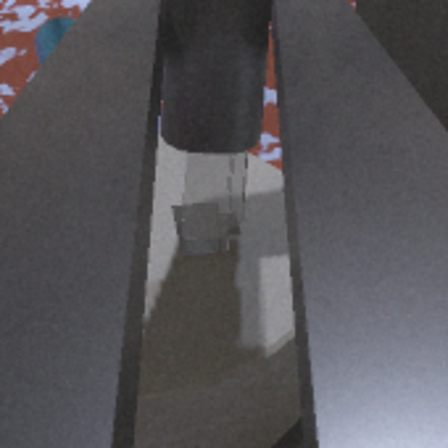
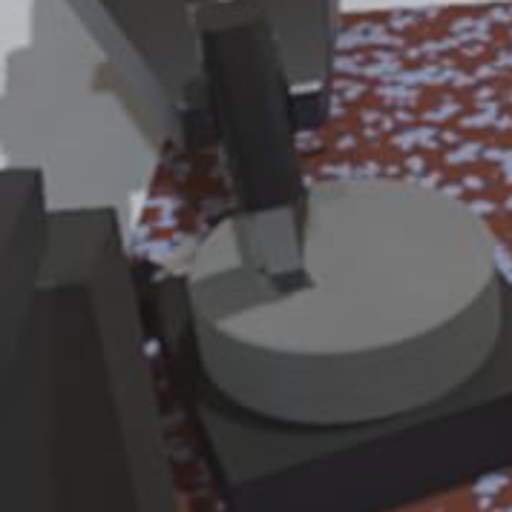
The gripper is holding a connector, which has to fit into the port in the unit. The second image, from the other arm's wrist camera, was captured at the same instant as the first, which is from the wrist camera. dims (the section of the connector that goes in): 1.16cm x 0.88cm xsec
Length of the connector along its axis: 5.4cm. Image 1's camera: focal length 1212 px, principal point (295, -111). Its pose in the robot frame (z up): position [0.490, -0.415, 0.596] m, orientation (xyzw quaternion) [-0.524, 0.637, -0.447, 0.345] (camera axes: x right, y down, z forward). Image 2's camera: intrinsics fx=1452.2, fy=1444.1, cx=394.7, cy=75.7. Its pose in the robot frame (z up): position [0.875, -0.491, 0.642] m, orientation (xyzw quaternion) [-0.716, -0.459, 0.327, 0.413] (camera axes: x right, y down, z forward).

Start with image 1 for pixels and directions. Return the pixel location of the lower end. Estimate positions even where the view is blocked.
(205, 215)

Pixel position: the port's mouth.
(200, 227)

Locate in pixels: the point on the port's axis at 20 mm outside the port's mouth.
(200, 113)

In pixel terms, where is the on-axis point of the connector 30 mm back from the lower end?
(216, 35)

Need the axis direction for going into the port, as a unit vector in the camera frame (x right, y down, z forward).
[-0.03, 0.93, 0.36]

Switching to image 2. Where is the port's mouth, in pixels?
(289, 276)

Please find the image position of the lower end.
(281, 256)

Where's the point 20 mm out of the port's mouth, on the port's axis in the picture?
(276, 189)

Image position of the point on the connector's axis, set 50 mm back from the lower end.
(233, 30)

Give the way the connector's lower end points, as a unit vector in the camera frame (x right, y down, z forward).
[0.14, 0.88, 0.46]

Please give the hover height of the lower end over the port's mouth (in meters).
0.0037 m

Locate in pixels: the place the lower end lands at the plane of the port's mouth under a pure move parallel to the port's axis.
(283, 271)

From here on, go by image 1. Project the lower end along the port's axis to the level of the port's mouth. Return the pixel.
(205, 235)

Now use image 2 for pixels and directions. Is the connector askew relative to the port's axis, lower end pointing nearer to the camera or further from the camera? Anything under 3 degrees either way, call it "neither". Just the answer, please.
neither

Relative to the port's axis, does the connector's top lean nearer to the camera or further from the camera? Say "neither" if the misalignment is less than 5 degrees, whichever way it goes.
neither

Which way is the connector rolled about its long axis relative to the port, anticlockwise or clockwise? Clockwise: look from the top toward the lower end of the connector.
clockwise

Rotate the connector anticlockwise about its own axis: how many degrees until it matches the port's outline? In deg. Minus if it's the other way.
9

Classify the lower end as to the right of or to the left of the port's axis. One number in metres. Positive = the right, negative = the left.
-0.0009

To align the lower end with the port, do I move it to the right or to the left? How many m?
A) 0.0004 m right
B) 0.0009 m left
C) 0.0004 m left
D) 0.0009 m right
D

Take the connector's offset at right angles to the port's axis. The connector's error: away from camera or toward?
Away from the camera.

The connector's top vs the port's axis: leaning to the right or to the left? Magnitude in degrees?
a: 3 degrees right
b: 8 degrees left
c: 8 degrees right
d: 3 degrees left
d

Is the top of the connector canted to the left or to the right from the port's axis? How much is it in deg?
left, 3 degrees

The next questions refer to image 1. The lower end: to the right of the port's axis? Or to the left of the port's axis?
right

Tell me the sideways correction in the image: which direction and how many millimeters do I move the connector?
Left, 0.7 mm
